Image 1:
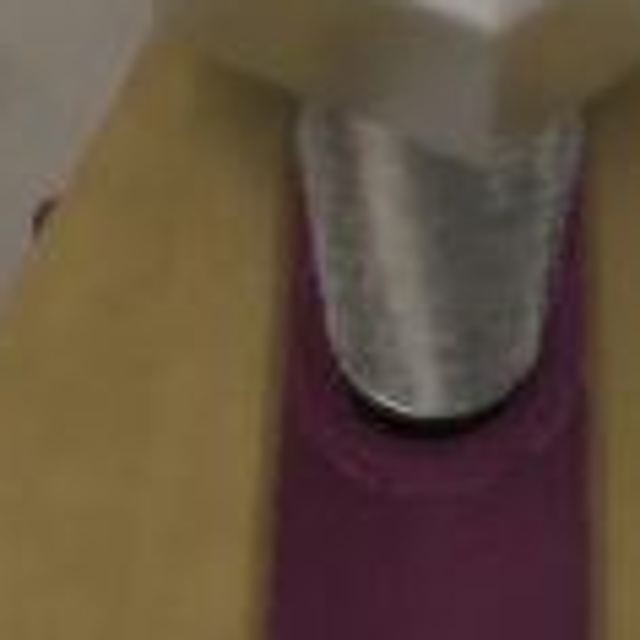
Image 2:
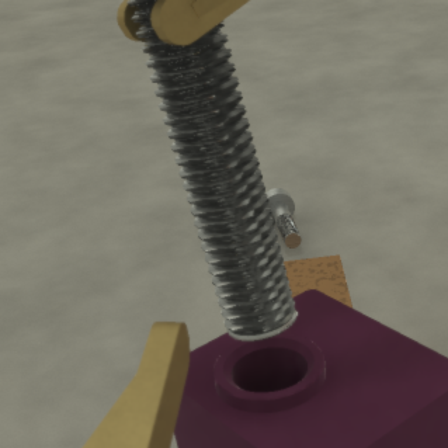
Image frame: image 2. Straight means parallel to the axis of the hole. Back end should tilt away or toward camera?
toward

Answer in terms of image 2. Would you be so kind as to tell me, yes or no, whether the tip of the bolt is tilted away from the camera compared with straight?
No

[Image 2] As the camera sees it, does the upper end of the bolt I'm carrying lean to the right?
No

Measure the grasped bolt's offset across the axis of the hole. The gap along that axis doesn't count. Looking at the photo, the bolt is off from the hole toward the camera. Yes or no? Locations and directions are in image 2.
No
